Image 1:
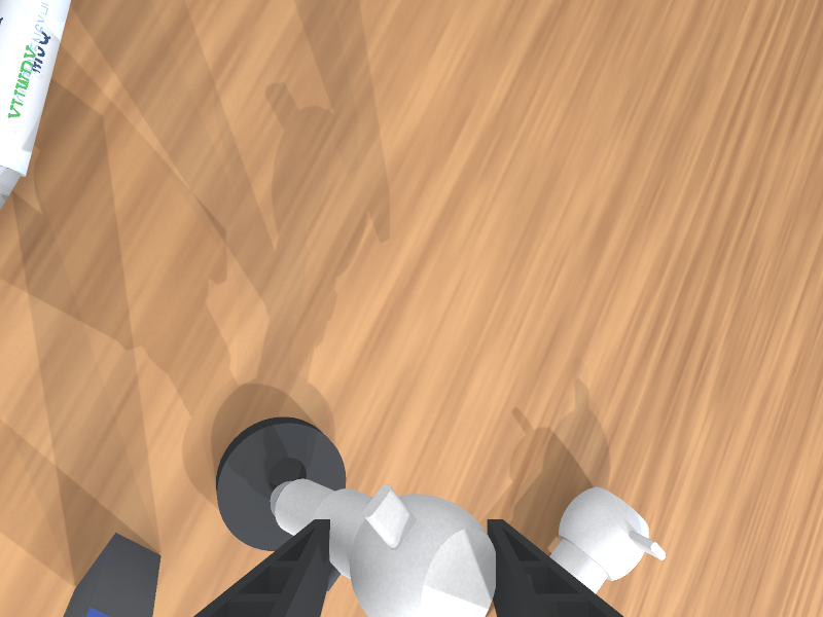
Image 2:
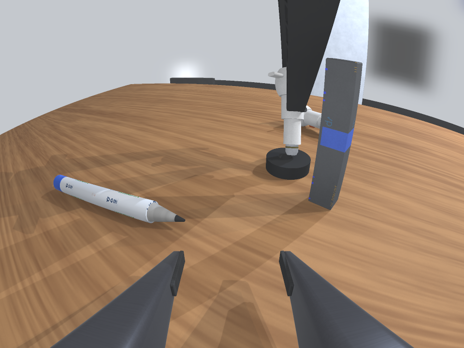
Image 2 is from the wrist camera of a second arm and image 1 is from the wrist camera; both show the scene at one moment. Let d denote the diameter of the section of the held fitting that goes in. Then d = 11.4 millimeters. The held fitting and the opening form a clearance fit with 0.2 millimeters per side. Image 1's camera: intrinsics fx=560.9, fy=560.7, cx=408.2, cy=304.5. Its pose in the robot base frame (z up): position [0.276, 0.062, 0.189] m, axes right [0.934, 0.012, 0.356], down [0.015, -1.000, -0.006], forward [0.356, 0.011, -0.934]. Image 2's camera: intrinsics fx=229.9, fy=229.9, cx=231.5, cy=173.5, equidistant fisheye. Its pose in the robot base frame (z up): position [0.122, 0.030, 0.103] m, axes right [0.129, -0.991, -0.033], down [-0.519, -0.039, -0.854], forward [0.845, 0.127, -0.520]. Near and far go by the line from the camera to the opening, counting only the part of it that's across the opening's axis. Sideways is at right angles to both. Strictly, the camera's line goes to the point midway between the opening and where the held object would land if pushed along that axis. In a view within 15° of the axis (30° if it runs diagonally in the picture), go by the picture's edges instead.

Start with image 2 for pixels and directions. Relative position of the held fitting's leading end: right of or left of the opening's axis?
Right
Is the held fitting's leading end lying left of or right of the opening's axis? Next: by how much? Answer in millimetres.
5.7 mm right
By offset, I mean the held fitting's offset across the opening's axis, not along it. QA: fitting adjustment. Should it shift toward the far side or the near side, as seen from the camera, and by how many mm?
Far side, 1.2 mm
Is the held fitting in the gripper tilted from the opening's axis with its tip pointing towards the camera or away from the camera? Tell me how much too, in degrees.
21° towards
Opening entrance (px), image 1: (287, 476)
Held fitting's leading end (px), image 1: (282, 497)
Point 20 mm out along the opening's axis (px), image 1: (298, 496)
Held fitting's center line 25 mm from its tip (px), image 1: (328, 519)
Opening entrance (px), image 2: (285, 156)
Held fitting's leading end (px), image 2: (291, 154)
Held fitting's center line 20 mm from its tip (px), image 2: (292, 131)
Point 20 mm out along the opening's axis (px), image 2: (286, 135)
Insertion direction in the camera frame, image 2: [0.03, 0.85, 0.52]
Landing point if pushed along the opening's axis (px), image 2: (291, 157)
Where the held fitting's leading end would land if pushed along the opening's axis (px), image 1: (281, 494)
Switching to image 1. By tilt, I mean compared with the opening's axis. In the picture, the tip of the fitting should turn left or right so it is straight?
right
